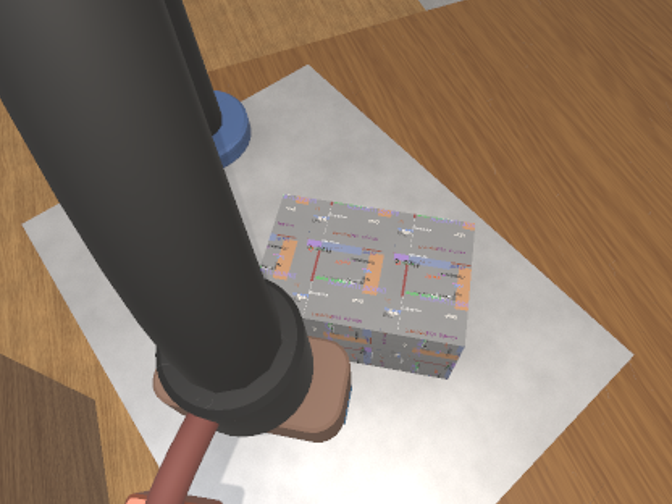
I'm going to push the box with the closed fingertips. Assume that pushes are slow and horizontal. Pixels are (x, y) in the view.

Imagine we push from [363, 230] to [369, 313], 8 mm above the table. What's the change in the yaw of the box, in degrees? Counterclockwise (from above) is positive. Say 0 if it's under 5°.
0
